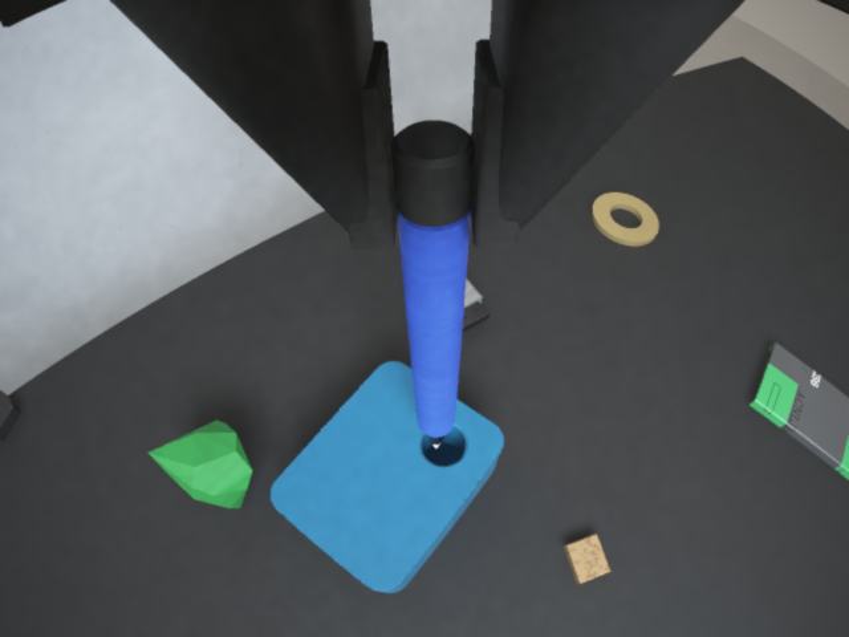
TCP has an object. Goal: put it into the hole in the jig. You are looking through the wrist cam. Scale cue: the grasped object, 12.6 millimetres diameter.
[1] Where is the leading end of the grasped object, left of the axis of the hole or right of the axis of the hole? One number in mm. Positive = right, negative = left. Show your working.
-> Leading end at x=436, y=446, hole at x=443, y=443
Gap along the axis ≈ 8.1 mm
Pushed straight in, it lands at x=436, y=452
Its miss has a component of 7.1 px left
Scale that way ≈ 2.47 px/mm
Offset = 7.1 / 2.47 = 2.9 mm
Answer: -2.9

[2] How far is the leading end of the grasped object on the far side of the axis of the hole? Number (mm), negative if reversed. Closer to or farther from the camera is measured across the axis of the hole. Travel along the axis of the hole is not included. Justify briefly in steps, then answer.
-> Leading end at x=436, y=446, hole at x=443, y=443
Gap along the axis ≈ 8.1 mm
Pushed straight in, it lands at x=436, y=452
Its miss has a component of 9.0 px closer to the camera
Scale that way ≈ 2.32 px/mm
Offset = 9.0 / 2.32 = 3.9 mm
Answer: -3.9

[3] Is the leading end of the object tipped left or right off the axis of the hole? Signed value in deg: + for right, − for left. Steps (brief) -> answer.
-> Leading end at x=436, y=446
50 mm back along its center line: x=435, y=392
If it were straight, that would be at x=435, y=392
The difference has a component of 0.0 px right
At about 3.4 px/mm, that's 0.0 / 3.4 = 0.0 mm
Its top leans asin(0.0 / 50) = 0° that way
Answer: 0
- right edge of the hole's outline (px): x=466, y=443
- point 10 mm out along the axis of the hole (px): x=443, y=435
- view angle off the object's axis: 19°
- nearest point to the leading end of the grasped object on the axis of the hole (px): x=443, y=437
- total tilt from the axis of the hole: 0°
